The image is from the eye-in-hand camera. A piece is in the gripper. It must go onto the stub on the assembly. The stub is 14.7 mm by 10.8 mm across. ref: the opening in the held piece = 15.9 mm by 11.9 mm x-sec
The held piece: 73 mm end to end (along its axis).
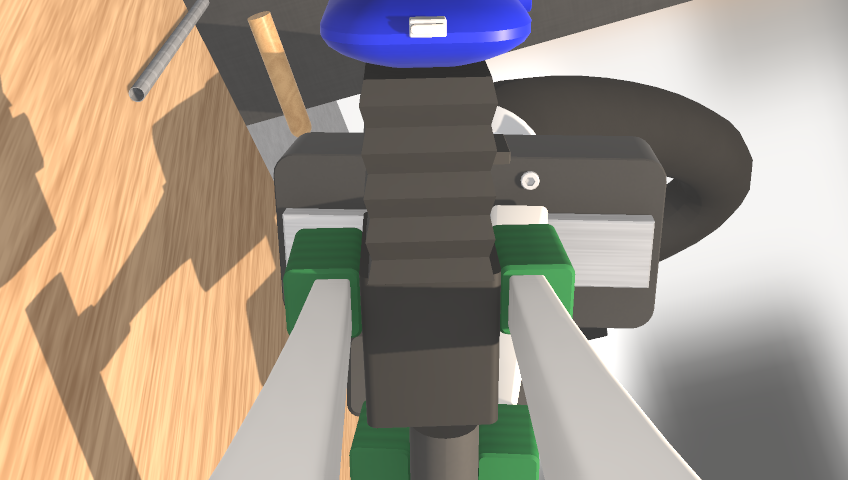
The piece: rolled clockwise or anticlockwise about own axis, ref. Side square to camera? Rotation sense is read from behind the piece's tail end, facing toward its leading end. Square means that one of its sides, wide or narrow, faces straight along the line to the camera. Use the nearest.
Anticlockwise
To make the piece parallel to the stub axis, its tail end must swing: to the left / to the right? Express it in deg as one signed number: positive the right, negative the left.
1
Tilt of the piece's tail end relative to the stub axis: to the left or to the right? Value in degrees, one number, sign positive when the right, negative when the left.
-1
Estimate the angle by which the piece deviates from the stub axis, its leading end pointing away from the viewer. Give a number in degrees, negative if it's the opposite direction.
1
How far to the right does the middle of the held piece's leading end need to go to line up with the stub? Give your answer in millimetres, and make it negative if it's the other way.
2
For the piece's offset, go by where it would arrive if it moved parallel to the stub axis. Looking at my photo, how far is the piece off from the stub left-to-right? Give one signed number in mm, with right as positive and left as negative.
-2 mm
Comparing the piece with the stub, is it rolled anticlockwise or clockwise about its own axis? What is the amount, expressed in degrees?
0°
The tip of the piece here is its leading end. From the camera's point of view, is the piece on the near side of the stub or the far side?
The near side.
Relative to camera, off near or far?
Near
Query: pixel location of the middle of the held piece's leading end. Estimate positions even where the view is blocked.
(429, 382)
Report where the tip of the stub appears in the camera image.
(443, 410)
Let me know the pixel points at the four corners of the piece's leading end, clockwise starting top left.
(370, 345), (483, 341), (498, 425), (366, 429)
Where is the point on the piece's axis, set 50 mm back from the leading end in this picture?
(424, 50)
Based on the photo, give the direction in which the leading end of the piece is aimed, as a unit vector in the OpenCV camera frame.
[0.02, 0.91, 0.42]
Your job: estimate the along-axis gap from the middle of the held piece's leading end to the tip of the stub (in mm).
7 mm
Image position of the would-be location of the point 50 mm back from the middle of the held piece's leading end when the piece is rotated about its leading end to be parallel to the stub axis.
(428, 48)
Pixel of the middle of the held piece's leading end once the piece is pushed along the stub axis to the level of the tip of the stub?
(430, 418)
